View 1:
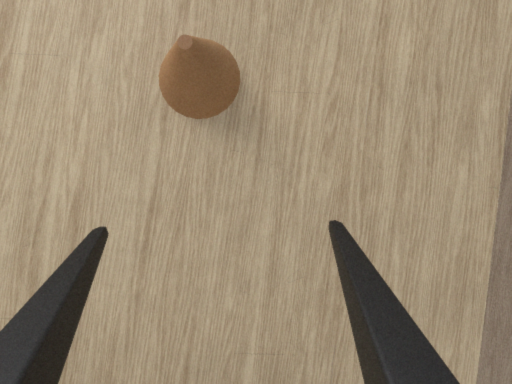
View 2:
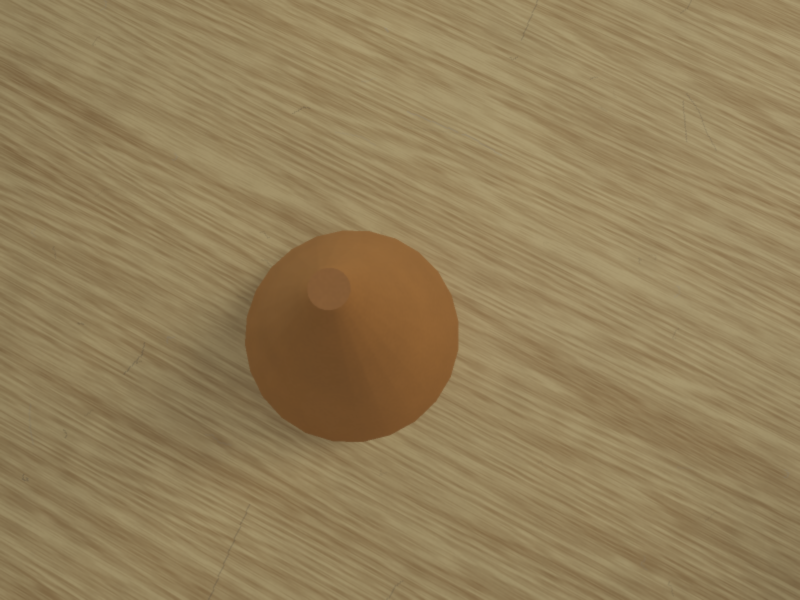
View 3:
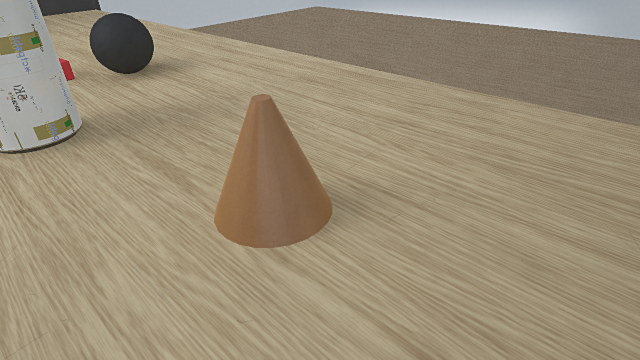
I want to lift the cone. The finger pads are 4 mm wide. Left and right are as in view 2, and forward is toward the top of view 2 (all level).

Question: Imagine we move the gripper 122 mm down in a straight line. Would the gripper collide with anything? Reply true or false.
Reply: false
